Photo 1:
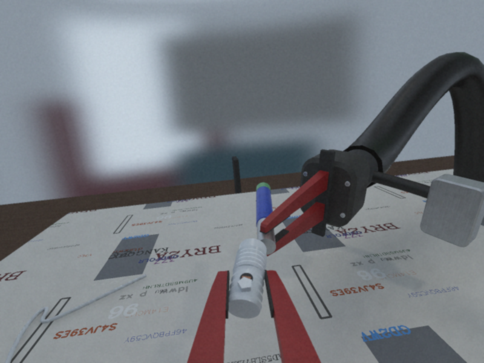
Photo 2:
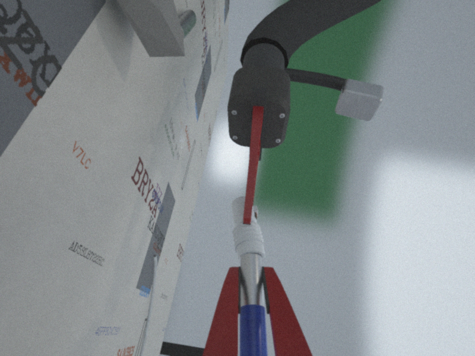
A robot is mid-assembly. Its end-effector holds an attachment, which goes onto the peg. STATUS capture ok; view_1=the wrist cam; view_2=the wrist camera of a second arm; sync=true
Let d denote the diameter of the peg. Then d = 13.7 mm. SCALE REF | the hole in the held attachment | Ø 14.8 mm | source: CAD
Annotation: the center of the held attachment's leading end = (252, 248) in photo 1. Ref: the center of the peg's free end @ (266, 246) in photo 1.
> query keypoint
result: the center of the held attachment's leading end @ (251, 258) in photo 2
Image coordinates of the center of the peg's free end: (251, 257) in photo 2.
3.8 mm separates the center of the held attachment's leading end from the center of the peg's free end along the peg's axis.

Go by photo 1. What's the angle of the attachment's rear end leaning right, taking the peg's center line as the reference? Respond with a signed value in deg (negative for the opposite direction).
-6

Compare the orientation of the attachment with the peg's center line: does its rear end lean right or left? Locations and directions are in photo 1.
left

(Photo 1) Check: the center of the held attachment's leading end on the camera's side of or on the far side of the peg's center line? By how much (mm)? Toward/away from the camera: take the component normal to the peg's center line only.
camera's side, 1.2 mm

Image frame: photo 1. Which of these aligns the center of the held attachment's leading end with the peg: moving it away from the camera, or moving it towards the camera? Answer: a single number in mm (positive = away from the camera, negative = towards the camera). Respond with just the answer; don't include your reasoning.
1.2

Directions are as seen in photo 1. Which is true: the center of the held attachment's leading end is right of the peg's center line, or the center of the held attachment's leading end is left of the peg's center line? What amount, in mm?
left, 9.6 mm

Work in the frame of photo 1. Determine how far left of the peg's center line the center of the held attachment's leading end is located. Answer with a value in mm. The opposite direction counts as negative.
9.6

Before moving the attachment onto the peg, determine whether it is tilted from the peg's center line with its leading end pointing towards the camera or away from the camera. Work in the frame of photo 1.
towards

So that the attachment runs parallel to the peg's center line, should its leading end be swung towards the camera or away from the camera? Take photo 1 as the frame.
away
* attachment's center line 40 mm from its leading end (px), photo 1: (245, 296)
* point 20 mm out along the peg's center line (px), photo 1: (267, 264)
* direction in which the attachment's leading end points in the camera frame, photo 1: [0.15, -0.49, 0.86]
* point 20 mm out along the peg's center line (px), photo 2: (250, 230)
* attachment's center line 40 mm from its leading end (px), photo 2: (243, 212)
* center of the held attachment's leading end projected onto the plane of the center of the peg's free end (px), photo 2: (251, 263)
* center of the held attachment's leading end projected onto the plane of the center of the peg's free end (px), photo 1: (253, 245)
